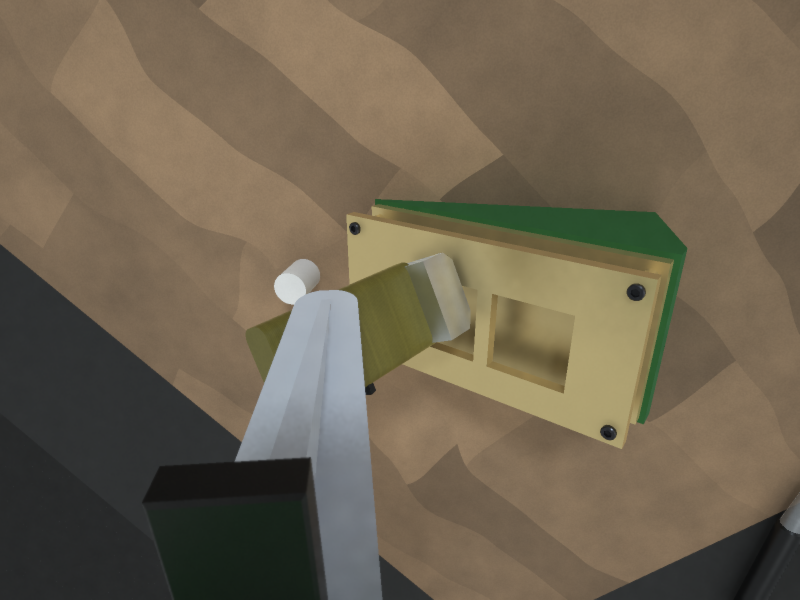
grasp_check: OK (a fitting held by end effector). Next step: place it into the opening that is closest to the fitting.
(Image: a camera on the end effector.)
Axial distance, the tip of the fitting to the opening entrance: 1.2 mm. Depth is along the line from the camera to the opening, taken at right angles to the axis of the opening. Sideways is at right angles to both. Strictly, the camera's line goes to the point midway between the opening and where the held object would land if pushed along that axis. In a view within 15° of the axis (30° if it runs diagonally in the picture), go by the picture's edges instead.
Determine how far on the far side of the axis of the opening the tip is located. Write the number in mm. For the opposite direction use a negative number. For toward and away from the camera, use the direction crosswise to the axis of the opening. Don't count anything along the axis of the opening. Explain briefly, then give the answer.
Tip at (441, 289), opening at (441, 316)
Gap along the axis ≈ 1.2 mm
Pushed straight in, it lands at (443, 288)
Its miss has a component of 16.4 px to the near side
Scale that way ≈ 1.82 px/mm
Offset = 16.4 / 1.82 = 9.0 mm
Answer: -9.0
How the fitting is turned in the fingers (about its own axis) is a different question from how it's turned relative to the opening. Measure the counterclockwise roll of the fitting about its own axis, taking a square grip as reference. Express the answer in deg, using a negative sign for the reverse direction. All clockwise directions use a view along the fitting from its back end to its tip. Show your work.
Across its tip, its midline runs from (432, 265) to (450, 314)
Square in the fingers, that would run from (442, 265) to (441, 313)
So it's rolled about 26° counterclockwise
Answer: 26
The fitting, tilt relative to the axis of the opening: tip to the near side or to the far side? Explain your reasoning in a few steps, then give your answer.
If it were straight, the fitting would be seen about 39° from end-on
It's seen about 43° from end-on
Its back end leans 43 - 39 = 4° to the far side, so its tip points to the near side
Answer: Near side
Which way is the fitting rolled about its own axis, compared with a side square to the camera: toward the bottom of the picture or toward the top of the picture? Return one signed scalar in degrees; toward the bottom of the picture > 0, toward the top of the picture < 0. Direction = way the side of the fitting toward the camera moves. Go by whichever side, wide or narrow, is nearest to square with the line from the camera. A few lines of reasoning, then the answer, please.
Across its tip, its midline runs from (432, 265) to (450, 314)
Square to the camera, that would run from (429, 266) to (454, 313)
So it's rolled about 11° toward the bottom of the picture
Answer: 11
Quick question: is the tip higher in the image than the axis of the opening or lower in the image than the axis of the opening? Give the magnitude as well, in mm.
Higher, 9.5 mm
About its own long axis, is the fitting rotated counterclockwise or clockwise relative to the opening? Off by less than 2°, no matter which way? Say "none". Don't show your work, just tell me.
Counterclockwise
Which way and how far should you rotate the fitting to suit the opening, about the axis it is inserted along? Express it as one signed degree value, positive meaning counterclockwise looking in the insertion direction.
-26°
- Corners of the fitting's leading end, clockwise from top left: (414, 270), (452, 259), (470, 310), (432, 317)
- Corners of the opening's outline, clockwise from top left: (410, 271), (477, 289), (473, 361), (409, 339)
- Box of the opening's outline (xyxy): [409, 271, 477, 361]
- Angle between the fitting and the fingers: 45°
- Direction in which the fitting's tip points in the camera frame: [0.66, -0.34, 0.67]
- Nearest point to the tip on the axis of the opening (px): (439, 317)
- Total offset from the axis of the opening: 13.1 mm
